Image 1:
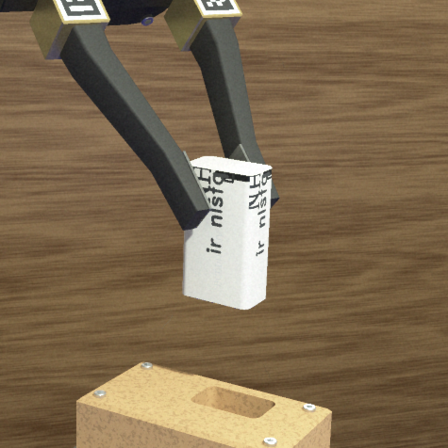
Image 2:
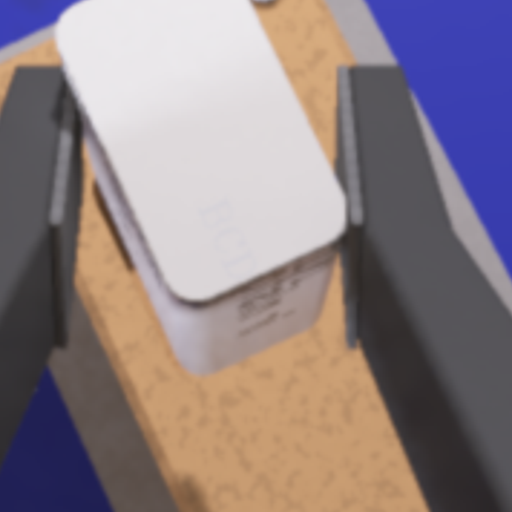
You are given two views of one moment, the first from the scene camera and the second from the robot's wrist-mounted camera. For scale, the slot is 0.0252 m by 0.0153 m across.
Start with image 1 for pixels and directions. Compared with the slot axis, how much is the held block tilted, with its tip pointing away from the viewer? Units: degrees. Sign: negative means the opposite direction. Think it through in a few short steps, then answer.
Tip at (223, 295)
30 mm back along its center line: (227, 205)
If it were straight, that would be at (226, 204)
The difference has a component of 0.9 px toward the viewer
At about 0.76 px/mm, that's 0.9 / 0.76 = 1.2 mm
Its top leans asin(1.2 / 30) = 2° that way, so its tip points away from the viewer
So: 2

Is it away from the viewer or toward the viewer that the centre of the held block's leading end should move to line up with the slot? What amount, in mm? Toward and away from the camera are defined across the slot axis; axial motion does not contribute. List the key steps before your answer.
Tip at (223, 295), slot at (233, 401)
Gap along the axis ≈ 35.3 mm
Pushed straight in, it lands at (220, 399)
Its miss has a component of 2.0 px away from the viewer
Scale that way ≈ 1.3 px/mm
Offset = 2.0 / 1.3 = 1.5 mm
So: Toward, 1.5 mm

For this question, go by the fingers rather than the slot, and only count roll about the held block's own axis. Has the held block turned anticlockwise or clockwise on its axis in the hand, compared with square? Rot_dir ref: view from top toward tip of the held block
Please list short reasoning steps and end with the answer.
Across its tip, its midline runs from (191, 287) to (257, 304)
Square in the fingers, that would run from (202, 284) to (246, 308)
So it's rolled about 25° anticlockwise
So: Anticlockwise

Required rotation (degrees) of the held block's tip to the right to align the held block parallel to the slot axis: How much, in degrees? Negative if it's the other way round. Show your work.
Tip at (223, 295)
30 mm back along its center line: (227, 205)
If it were straight, that would be at (226, 204)
The difference has a component of 0.4 px to the right
At about 3.23 px/mm, that's 0.4 / 3.23 = 0.1 mm
Its top leans asin(0.1 / 30) = 0° that way
So: 0

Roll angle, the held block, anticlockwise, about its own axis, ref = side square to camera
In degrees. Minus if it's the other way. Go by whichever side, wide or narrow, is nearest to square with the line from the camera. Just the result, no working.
-29
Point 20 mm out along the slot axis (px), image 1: (235, 343)
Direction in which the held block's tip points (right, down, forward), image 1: [-0.02, 0.96, 0.27]
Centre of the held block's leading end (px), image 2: (206, 231)
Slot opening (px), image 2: (194, 247)
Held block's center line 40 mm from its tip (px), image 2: (200, 130)
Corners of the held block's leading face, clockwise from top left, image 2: (82, 147), (222, 84), (333, 318), (189, 385)
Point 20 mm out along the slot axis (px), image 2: (186, 218)
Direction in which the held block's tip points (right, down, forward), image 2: [0.00, 0.33, 0.94]
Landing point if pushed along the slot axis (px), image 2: (216, 281)
